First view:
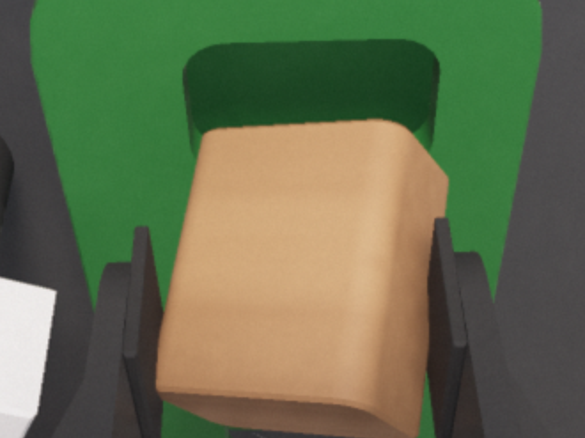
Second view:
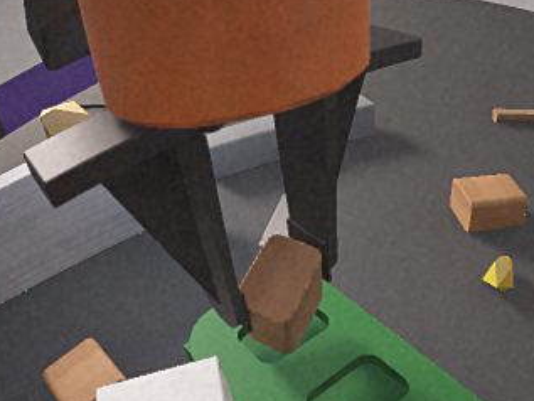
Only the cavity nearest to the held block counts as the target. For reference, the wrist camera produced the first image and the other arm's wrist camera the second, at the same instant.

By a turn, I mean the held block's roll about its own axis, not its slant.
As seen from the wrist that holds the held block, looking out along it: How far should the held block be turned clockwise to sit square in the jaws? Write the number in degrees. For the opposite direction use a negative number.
26
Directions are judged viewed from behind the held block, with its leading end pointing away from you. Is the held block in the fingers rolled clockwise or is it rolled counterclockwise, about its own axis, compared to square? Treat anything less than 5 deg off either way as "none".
Counterclockwise
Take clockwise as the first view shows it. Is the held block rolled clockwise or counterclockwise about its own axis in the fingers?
Counterclockwise
